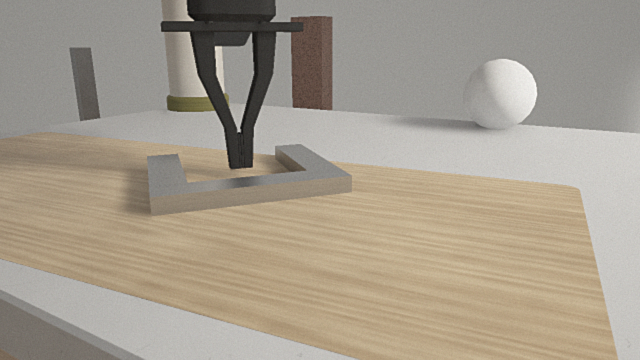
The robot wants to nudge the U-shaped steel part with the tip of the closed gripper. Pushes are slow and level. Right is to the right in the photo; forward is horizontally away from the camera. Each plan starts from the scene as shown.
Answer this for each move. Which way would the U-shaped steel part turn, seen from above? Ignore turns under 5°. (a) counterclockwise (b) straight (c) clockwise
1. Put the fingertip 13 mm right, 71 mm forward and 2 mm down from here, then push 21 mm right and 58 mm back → c
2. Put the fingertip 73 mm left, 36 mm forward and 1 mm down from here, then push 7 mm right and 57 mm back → a
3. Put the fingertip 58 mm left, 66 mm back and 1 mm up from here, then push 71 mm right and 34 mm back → a
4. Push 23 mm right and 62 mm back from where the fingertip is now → b
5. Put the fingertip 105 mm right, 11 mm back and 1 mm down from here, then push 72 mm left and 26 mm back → c
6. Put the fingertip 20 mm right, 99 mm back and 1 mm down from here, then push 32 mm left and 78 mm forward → c
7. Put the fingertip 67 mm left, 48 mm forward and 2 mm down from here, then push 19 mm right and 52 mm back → a
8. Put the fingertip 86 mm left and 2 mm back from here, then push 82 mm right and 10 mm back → c
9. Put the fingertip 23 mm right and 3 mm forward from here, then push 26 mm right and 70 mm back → c
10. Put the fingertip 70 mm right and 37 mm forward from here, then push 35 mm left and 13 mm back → a
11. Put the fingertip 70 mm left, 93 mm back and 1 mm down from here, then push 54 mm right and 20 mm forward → a
